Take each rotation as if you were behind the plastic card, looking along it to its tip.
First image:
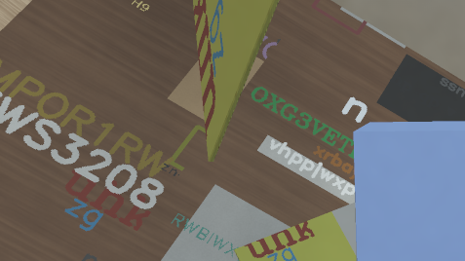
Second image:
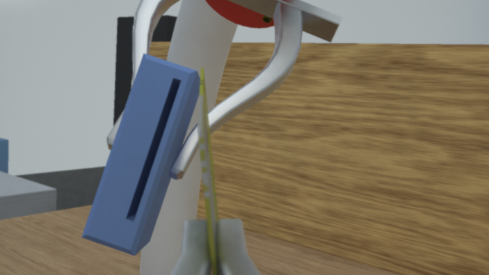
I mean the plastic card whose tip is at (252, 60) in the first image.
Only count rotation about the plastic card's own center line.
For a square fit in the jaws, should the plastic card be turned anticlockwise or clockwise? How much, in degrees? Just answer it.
Clockwise, 4°
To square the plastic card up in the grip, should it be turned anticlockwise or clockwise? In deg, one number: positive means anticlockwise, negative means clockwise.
-4
